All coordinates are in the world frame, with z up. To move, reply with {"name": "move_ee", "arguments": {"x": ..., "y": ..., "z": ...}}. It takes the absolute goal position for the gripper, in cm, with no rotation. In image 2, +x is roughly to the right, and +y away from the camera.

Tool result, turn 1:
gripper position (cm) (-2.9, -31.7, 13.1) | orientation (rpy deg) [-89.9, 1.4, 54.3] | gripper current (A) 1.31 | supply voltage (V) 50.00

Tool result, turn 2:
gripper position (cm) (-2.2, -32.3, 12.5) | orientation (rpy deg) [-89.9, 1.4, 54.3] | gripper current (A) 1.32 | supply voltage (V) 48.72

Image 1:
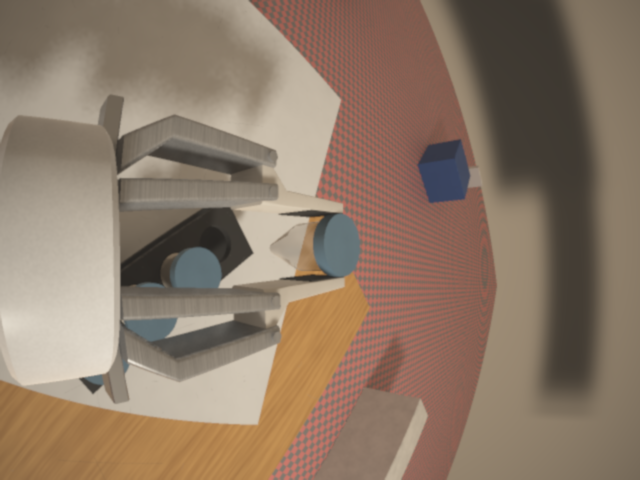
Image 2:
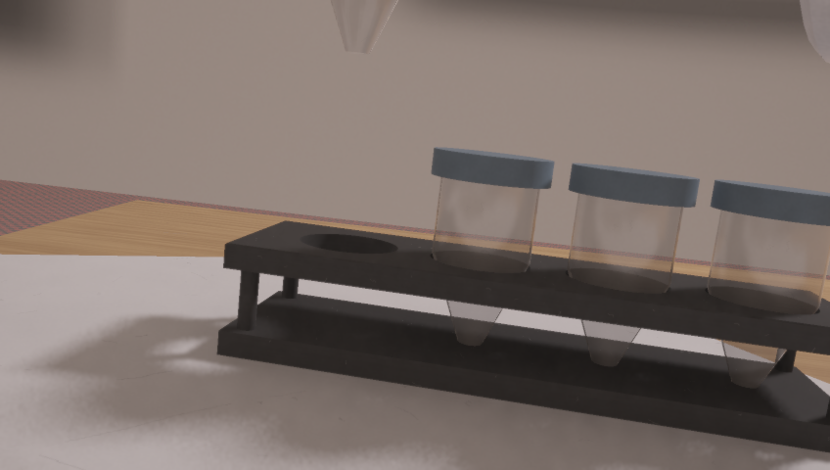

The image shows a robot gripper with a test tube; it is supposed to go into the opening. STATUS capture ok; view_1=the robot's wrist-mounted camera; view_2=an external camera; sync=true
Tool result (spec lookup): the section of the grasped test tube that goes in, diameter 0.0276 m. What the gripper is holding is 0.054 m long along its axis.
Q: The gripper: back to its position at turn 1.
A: {"name": "move_ee", "arguments": {"x": -2.9, "y": -31.7, "z": 13.1}}

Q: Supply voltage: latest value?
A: 48.72 V

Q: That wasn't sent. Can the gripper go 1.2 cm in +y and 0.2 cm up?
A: {"name": "move_ee", "arguments": {"x": -2.2, "y": -31.1, "z": 12.7}}
